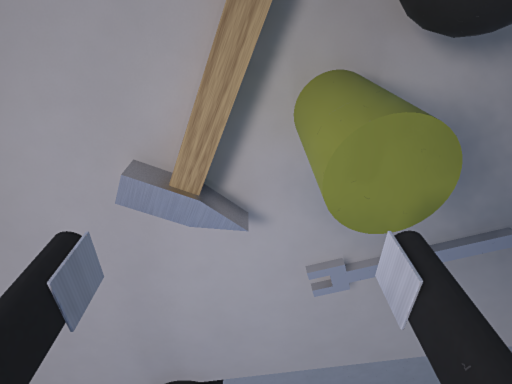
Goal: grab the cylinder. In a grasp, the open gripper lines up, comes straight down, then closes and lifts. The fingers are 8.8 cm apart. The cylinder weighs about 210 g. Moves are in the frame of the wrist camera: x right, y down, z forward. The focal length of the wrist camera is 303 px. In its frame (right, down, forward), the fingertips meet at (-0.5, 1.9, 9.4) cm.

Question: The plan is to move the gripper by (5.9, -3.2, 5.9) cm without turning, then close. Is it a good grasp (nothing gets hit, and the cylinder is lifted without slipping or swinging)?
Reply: Yes.
